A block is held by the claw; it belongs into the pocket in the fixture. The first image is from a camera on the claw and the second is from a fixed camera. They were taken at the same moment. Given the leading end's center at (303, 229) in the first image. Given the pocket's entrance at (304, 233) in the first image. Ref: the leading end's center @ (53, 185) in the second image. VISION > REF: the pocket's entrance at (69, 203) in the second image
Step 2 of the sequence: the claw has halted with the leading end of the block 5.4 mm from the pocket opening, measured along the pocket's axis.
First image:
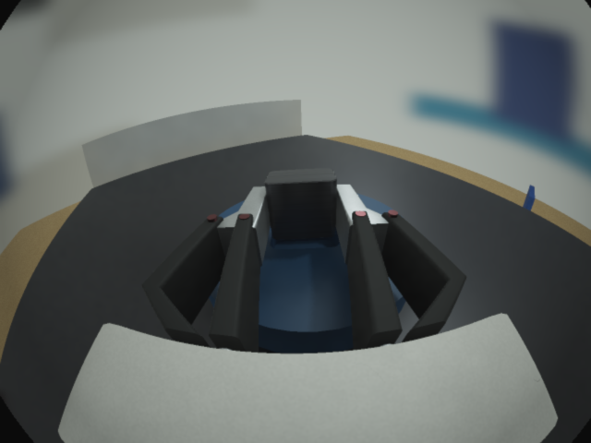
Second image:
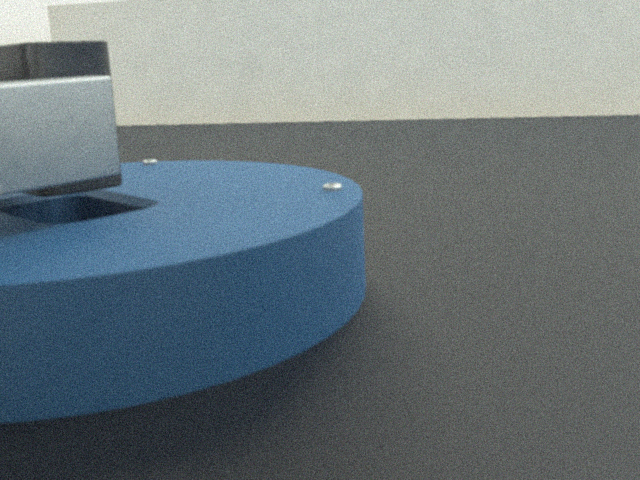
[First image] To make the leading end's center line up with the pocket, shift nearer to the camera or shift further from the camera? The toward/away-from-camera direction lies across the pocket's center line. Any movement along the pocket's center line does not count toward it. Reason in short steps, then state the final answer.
The first image: leading end at (303, 229), pocket at (304, 233)
The second image: leading end at (53, 185), pocket at (69, 203)
Let g be the gap along the axis, d the offset away from the first image's camera, and s the offset to the right in the first image
s ≈ -0.6 mm
In the first image it looks 2.5 mm out along the axis: 0.82 g + 0.57 d = 2.5
In the second image it looks -3.3 mm across the axis (right is positive): 0.9 d + 0.43 s = -3.3
Solving: g = 5.4 mm, d = -3.4 mm
So: Further

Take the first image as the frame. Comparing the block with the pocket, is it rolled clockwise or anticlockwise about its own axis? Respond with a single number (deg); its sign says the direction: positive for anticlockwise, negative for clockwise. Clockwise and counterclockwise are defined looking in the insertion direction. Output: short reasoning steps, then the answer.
Across its leading end, its midline runs from (274, 230) to (333, 227)
Matched to the pocket, that would run from (273, 230) to (333, 227)
So it's rolled about 1° clockwise
So: -1

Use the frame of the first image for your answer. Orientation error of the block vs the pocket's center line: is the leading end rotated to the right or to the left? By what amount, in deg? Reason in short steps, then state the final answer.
Leading end at (303, 229)
30 mm back along its center line: (301, 183)
If it were straight, that would be at (302, 184)
The difference has a component of 1.0 px to the left
At about 1.79 px/mm, that's 1.0 / 1.79 = 0.6 mm
Its back end leans asin(0.6 / 30) = 1° that way, so its leading end points to the right
So: 1 degree right

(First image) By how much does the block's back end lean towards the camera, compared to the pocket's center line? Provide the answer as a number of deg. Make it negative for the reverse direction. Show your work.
If it were straight, the block would be seen about 56° from end-on
It's seen about 57° from end-on
Its back end leans 57 - 56 = 1° further from the camera, so its leading end points nearer to the camera
So: -1
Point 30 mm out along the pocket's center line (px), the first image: (303, 190)
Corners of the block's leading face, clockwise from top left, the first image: (275, 221), (331, 219), (335, 237), (272, 240)
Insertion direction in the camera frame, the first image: [0.03, 0.87, 0.49]
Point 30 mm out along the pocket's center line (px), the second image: (54, 87)
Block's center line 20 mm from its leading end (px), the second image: (43, 107)
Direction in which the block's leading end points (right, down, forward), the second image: [0.05, 0.97, 0.22]
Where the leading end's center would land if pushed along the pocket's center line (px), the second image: (56, 205)
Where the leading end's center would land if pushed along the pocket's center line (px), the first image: (303, 236)
